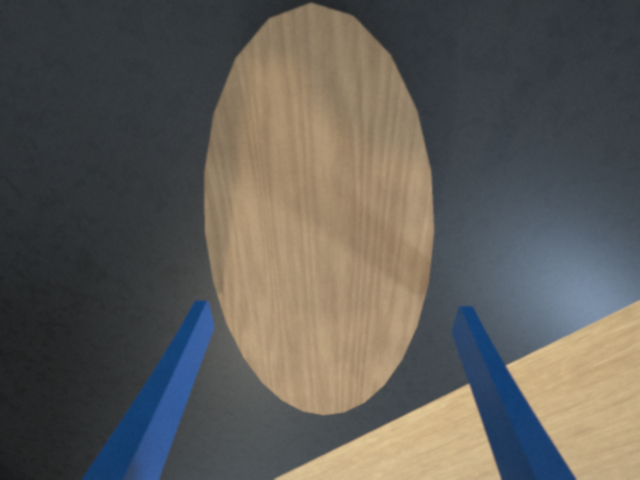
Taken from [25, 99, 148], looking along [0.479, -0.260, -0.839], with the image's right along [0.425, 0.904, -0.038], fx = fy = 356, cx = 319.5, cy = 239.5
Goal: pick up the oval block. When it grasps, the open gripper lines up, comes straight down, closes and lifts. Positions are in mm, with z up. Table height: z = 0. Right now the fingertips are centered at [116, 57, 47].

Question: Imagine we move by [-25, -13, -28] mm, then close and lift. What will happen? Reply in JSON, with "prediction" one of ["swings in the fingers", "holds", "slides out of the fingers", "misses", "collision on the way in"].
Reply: {"prediction": "collision on the way in"}

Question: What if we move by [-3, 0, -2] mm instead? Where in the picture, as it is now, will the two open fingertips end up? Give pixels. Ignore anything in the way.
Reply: [208, 303] and [451, 308]

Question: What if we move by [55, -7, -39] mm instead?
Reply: [276, 332] and [447, 336]
